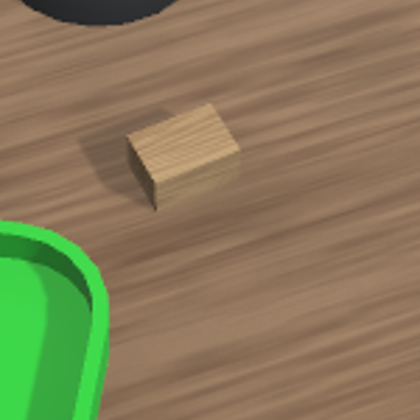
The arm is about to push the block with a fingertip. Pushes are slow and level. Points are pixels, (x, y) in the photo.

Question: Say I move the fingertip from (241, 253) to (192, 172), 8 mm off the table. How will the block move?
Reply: It slides along with almost no turn.
